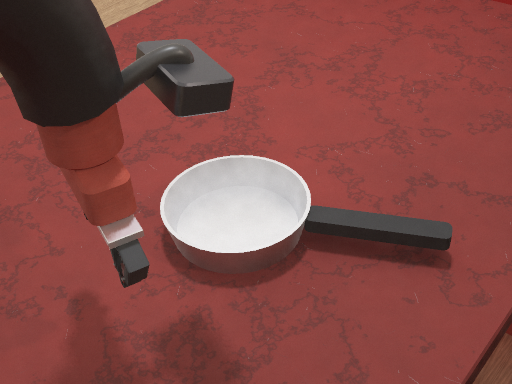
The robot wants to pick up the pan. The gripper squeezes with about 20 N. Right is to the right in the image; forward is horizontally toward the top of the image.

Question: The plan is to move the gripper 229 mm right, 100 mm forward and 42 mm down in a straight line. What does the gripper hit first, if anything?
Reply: Nothing
